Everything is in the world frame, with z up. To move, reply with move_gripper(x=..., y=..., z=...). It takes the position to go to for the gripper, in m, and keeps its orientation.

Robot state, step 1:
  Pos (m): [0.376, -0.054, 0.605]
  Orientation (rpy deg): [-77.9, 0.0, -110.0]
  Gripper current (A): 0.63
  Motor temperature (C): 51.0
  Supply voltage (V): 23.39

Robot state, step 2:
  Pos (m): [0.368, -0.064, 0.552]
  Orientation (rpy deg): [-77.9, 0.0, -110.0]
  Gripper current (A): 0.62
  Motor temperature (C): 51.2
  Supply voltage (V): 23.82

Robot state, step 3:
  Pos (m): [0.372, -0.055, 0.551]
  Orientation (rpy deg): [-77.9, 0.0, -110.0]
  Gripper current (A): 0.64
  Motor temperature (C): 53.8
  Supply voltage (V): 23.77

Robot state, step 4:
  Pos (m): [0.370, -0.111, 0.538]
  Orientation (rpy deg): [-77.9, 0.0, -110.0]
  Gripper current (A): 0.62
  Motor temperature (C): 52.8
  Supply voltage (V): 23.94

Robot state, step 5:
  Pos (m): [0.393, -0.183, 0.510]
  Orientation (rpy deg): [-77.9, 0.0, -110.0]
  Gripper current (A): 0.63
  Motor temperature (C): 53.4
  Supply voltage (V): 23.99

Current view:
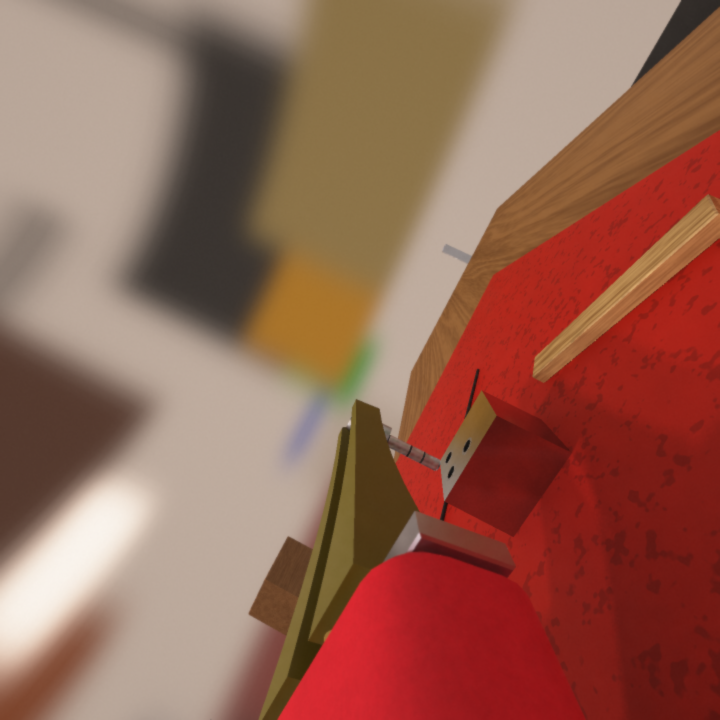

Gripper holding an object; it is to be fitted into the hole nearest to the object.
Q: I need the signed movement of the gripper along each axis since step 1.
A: [0.017, -0.129, -0.095]
